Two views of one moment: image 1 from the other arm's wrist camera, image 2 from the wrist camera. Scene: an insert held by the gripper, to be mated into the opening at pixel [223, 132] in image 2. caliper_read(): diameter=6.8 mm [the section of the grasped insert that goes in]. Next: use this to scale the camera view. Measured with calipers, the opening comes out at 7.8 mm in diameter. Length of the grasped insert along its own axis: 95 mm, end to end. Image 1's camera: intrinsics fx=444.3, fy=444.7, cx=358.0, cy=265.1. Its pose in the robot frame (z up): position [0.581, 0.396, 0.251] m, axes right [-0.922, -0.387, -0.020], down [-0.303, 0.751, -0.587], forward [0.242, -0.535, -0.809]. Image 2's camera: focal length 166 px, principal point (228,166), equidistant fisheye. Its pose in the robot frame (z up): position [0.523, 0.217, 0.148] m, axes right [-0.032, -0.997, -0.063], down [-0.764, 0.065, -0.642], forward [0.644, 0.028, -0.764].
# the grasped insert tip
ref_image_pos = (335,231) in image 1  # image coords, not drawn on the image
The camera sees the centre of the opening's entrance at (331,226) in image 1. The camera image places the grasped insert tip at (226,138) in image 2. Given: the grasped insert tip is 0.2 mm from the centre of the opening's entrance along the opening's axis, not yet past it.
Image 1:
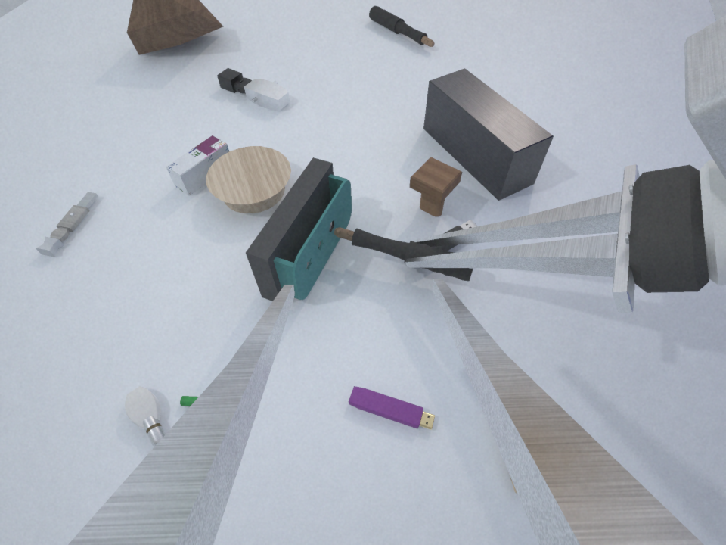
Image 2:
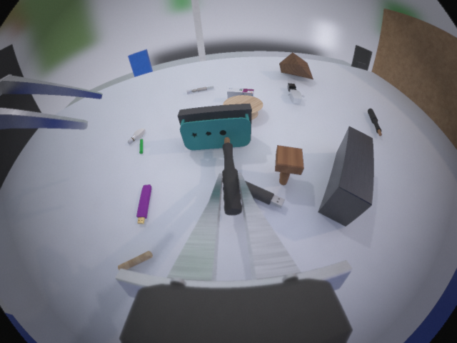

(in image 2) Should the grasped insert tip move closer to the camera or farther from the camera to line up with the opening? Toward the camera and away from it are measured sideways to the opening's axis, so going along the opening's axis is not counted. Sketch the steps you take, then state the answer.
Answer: Image 2: tip at (226,138), opening at (223,132)
Image 1: tip at (335,231), opening at (331,226)
Let g be the gap along the axis, d the offset away from image 2's camera, and s the offset to the right in image 2
s ≈ 4.4 mm
In image 2 it looks 7.0 mm out along the axis: 0.62 g + 0.79 d - 0.01 s = 7.0
In image 1 it looks 3.3 mm out along the axis: 0.95 g + 0.24 d + 0.21 s = 3.3
Solving: g = 0.3 mm, d = 8.7 mm
Answer: Closer
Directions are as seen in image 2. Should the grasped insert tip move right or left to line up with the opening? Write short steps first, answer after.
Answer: Tip at (226,138), opening at (223,132)
Gap along the axis ≈ 0.2 mm
Pushed straight in, it lands at (226,138)
Its miss has a component of 3.7 px right
Scale that way ≈ 0.84 px/mm
Offset = 3.7 / 0.84 = 4.4 mm
Answer: Left
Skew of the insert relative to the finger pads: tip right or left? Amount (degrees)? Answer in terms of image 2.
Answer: 2° left
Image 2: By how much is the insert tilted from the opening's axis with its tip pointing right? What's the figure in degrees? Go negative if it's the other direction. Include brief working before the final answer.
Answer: Tip at (226,138)
50 mm back along its center line: (229,171)
If it were straight, that would be at (228,171)
The difference has a component of 1.6 px right
At about 1.0 px/mm, that's 1.6 / 1.0 = 1.6 mm
Its tail end leans asin(1.6 / 50) = 2° that way, so its tip points left
Answer: -2
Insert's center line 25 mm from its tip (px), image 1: (369,241)
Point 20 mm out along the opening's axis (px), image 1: (359,235)
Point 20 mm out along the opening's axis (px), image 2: (223,144)
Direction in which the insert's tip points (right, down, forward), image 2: [-0.06, -0.76, 0.64]
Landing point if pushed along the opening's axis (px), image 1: (335,231)
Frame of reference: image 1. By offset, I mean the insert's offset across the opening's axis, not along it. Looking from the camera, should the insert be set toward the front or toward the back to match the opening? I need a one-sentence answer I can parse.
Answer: It should be set toward the front.
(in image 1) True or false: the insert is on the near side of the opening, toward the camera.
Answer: False
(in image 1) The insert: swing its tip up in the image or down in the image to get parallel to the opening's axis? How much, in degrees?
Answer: 1° up
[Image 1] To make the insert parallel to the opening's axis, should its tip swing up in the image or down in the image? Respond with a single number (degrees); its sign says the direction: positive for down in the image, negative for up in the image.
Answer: -1
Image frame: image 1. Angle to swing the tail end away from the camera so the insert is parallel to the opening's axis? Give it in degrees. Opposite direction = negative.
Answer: -1
